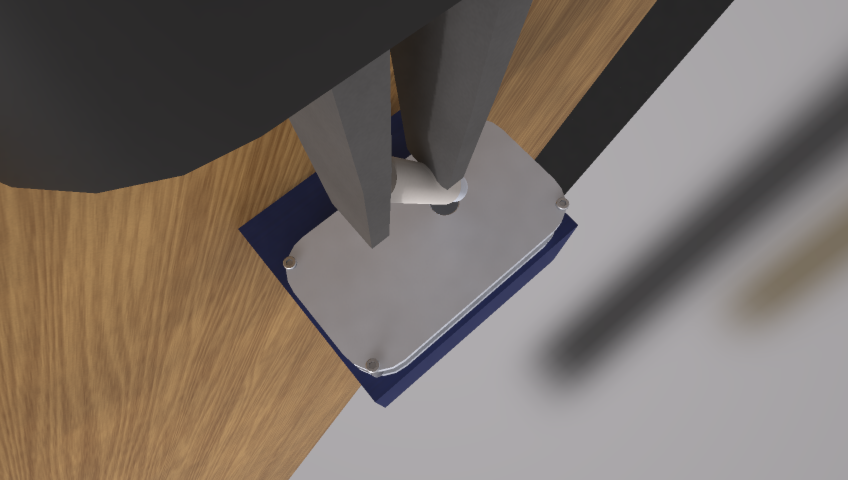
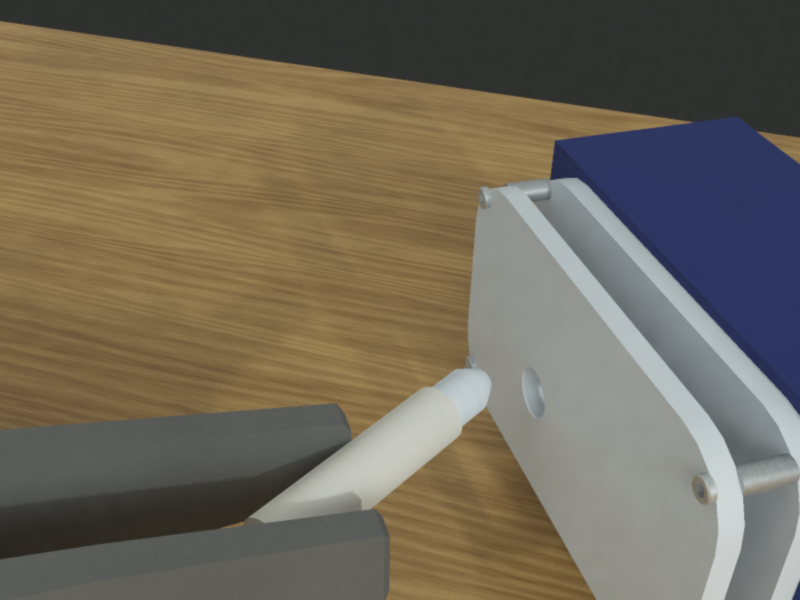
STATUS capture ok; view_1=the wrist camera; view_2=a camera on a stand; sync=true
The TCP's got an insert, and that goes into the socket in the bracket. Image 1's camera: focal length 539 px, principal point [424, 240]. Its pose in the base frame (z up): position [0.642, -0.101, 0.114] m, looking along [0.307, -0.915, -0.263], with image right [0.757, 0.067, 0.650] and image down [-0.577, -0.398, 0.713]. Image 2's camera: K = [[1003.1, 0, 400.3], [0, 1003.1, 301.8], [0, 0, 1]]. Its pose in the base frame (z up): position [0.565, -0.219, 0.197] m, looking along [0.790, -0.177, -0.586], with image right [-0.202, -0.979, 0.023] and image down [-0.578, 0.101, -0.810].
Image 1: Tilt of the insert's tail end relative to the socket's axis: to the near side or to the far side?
Near side

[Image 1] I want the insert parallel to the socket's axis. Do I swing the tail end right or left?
Right

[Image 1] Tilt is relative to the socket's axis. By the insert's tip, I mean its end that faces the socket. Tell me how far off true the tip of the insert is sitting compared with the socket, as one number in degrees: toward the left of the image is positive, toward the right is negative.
-21°

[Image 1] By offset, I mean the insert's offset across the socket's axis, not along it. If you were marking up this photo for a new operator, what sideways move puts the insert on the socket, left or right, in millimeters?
Left, 4.8 mm

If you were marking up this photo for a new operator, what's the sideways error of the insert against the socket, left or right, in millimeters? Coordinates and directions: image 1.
Right, 4.8 mm
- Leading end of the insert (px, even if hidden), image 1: [458, 187]
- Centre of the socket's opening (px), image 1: [444, 201]
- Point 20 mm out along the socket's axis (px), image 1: [445, 177]
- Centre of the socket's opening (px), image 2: [533, 392]
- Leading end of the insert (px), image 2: [480, 380]
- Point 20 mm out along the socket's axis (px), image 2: [446, 410]
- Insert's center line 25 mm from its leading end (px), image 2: [405, 439]
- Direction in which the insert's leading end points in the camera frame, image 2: [0.65, -0.42, 0.63]
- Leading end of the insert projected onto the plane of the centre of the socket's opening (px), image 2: [527, 371]
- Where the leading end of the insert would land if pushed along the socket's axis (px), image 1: [457, 200]

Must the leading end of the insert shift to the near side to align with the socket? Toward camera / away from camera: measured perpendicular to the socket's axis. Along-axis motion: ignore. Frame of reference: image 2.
Yes

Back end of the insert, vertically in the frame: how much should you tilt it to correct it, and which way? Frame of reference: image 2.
21°, up
